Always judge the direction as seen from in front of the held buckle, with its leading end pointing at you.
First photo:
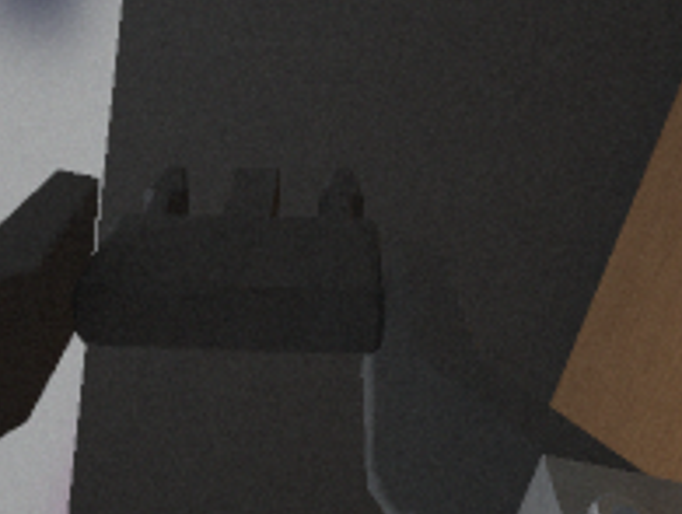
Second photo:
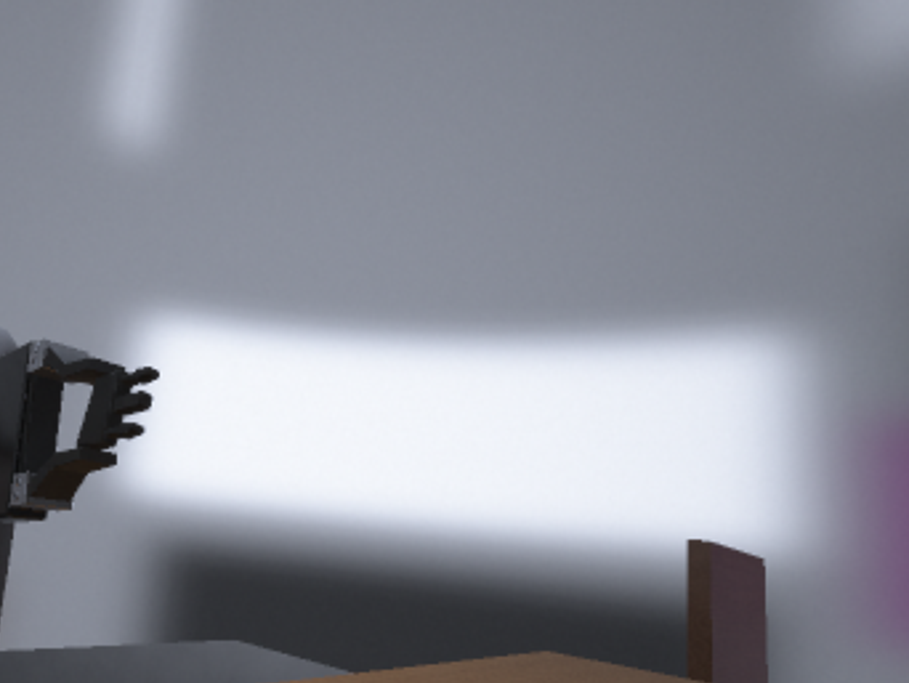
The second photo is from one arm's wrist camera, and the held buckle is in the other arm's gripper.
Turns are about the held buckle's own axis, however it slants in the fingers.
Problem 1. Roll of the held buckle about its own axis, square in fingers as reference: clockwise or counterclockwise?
Clockwise
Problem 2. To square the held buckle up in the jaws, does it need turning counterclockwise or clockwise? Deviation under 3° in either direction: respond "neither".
Counterclockwise
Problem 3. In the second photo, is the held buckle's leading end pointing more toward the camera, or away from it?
Toward
